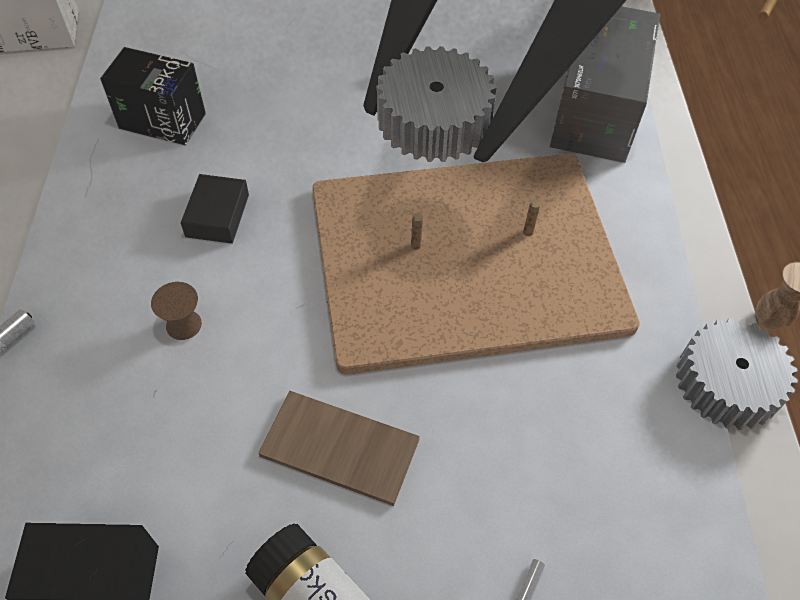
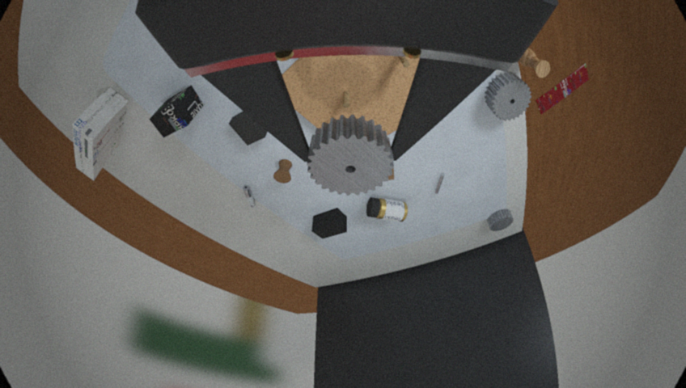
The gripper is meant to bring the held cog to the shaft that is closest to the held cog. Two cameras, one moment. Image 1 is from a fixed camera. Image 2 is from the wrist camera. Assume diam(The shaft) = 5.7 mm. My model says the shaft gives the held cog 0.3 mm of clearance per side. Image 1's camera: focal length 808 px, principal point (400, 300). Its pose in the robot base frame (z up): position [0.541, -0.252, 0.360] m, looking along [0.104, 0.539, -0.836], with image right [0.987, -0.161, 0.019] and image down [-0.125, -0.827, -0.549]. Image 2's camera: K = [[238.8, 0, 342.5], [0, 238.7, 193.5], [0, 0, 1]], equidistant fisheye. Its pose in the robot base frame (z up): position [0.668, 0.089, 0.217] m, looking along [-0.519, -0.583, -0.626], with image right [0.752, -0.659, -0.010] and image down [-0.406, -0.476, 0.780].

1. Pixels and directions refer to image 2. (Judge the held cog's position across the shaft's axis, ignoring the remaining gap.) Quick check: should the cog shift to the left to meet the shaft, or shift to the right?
It should shift to the left.
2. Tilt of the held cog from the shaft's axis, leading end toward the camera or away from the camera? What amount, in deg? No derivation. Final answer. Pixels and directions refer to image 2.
toward, 1°
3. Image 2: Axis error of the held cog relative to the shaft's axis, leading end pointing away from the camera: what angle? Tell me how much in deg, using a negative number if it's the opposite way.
-1
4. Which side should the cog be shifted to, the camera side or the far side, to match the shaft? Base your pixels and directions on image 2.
The far side, 6.0 mm.
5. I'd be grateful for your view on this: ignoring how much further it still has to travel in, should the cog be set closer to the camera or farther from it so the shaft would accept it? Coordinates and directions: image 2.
farther
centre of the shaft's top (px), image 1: (417, 216)
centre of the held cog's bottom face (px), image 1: (434, 119)
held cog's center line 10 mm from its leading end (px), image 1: (435, 102)
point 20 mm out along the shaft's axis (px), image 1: (419, 191)
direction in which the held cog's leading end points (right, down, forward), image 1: [-0.01, 0.53, 0.85]
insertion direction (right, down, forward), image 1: [-0.02, 0.55, 0.84]
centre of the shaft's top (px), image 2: (346, 105)
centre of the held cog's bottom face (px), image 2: (350, 147)
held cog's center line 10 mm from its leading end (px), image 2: (350, 158)
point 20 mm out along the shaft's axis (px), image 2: (346, 117)
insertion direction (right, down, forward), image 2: [0.01, -0.78, 0.63]
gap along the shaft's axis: 6.53 cm
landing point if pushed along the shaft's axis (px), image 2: (349, 99)
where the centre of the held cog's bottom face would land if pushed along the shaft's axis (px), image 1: (427, 211)
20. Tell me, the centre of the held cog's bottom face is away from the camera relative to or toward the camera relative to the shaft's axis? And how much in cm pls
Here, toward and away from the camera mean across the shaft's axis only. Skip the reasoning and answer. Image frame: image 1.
away, 0.43 cm
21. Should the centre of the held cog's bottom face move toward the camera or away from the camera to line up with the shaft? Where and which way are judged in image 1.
toward
